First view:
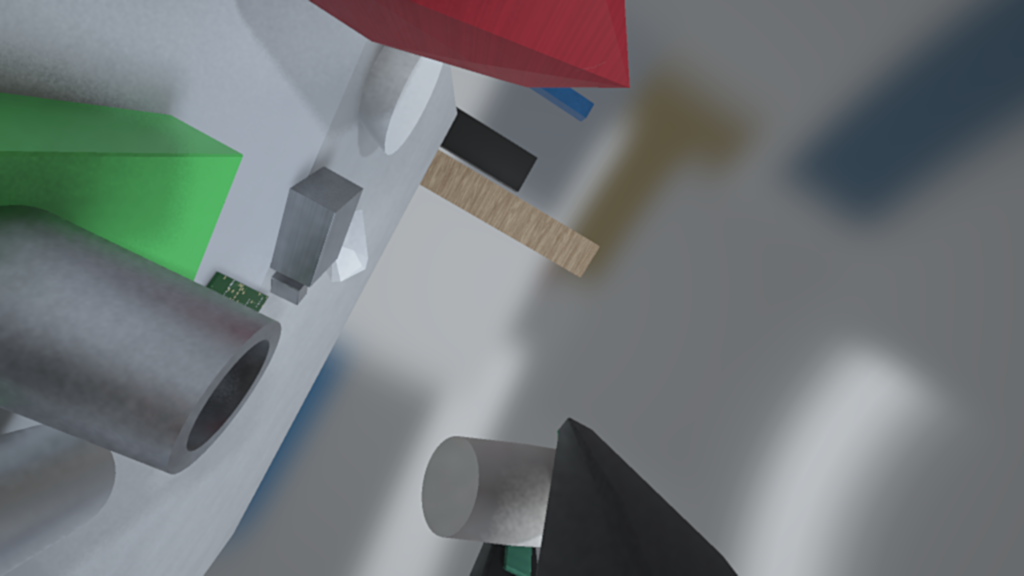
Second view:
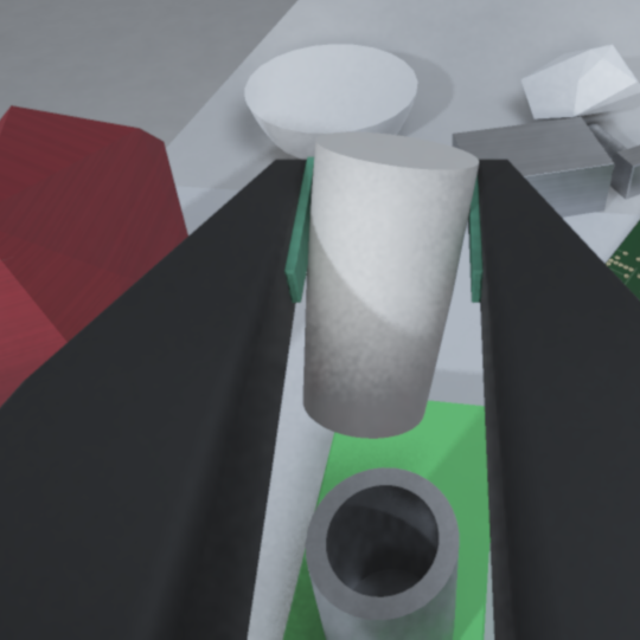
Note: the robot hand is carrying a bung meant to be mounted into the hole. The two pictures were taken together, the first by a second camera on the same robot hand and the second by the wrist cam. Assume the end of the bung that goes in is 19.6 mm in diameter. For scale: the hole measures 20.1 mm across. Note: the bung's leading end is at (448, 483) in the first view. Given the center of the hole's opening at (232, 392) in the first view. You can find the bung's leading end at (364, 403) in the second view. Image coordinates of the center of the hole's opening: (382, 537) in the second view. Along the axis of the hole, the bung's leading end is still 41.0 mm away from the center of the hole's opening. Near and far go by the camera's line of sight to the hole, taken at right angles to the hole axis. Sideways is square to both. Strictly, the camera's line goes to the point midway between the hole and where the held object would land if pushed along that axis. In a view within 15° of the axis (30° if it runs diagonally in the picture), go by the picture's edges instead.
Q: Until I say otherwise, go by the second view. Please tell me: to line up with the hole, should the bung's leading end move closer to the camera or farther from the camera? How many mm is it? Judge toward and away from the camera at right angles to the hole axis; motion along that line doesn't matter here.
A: closer, 0.1 mm
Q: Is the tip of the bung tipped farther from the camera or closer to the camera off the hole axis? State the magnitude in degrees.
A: closer, 24 degrees
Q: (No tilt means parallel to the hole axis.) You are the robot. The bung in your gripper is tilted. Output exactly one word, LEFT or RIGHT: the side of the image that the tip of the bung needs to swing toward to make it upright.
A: RIGHT
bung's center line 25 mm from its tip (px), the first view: (538, 494)
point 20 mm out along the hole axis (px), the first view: (342, 440)
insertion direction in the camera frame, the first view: [-0.86, -0.48, -0.18]
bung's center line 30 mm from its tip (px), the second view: (391, 198)
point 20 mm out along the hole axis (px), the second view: (377, 480)
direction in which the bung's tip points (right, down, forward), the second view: [-0.14, 0.95, 0.27]
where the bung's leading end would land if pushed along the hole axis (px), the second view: (378, 537)
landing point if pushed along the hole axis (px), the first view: (233, 389)
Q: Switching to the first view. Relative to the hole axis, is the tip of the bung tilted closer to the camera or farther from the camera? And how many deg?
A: closer, 23 degrees
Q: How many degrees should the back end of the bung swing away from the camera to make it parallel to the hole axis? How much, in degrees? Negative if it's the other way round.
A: -23
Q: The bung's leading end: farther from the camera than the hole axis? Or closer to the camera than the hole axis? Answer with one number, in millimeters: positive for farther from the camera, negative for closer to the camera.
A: -0.6
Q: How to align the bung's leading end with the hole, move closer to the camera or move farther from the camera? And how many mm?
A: farther, 0.6 mm
